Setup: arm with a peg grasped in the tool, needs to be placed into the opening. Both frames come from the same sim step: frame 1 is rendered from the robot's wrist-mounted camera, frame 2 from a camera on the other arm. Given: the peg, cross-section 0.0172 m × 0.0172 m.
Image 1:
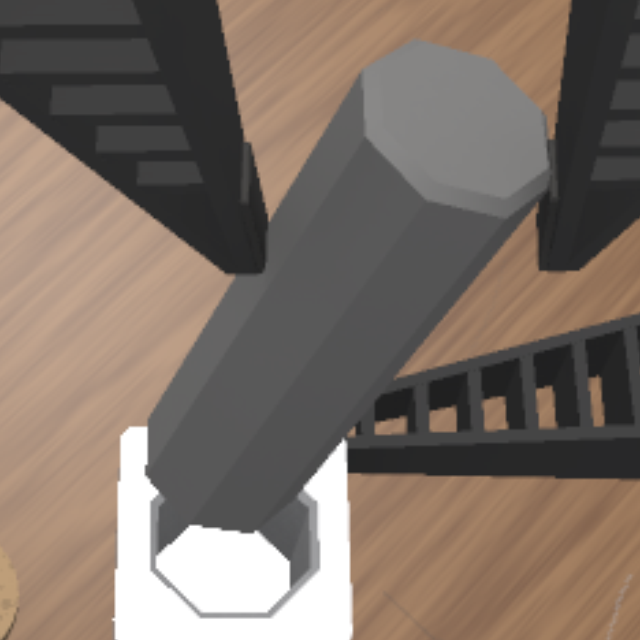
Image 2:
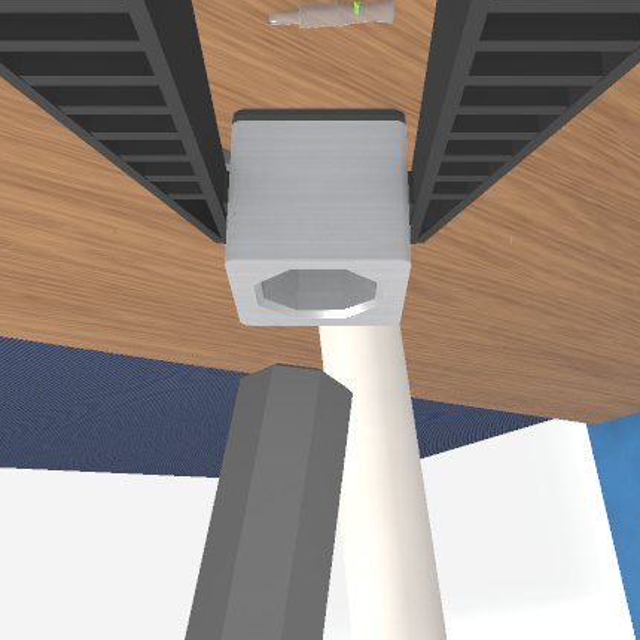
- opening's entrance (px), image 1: (235, 535)
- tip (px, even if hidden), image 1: (218, 464)
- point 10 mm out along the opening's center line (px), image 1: (242, 507)
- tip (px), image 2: (297, 391)
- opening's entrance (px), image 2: (319, 295)
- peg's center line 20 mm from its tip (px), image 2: (277, 512)
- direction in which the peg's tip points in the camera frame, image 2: [0.12, -0.78, 0.61]
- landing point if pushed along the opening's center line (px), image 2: (298, 302)
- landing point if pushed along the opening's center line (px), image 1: (209, 508)

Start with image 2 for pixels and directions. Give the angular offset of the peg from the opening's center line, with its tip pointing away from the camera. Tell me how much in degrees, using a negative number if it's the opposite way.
14

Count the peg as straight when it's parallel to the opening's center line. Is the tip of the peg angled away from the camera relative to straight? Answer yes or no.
yes

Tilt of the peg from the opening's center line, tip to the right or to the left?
right

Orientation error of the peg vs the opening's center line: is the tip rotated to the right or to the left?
right

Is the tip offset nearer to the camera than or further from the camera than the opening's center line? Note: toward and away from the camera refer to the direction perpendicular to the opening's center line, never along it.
further

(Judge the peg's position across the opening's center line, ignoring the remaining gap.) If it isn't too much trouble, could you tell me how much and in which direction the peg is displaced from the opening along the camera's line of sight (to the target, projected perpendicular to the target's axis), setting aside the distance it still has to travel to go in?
3 mm away from the camera

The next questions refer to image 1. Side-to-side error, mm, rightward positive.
-4 mm

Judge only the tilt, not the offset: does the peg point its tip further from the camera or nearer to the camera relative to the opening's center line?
nearer

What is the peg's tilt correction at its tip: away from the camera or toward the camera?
The tip needs 10° away from the camera.
